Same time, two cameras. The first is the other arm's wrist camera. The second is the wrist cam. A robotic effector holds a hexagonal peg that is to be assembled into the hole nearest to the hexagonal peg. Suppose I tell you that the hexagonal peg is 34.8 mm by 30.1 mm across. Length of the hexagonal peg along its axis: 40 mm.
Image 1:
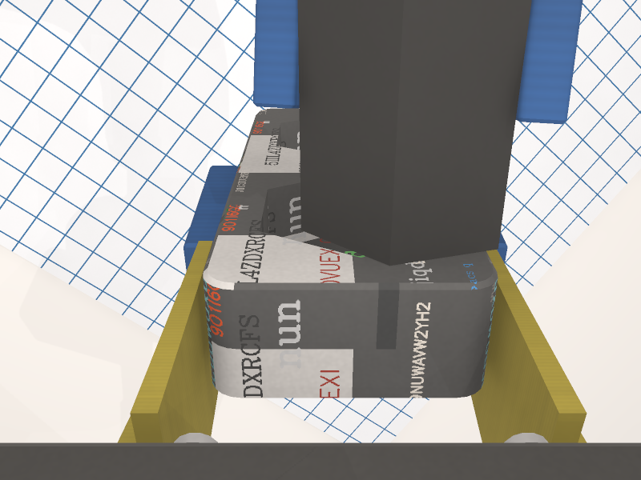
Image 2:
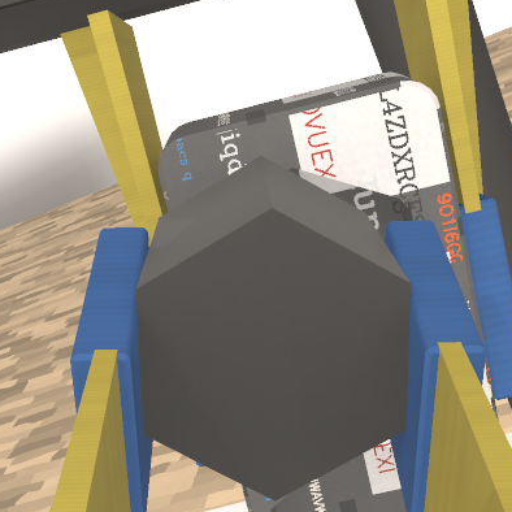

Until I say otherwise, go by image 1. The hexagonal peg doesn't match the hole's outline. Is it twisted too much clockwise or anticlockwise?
clockwise
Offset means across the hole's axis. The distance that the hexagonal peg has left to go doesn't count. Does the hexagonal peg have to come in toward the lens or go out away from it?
out
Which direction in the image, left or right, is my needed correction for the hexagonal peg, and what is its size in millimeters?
Left, 8.0 mm
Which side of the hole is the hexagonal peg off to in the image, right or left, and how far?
Right, 8.0 mm
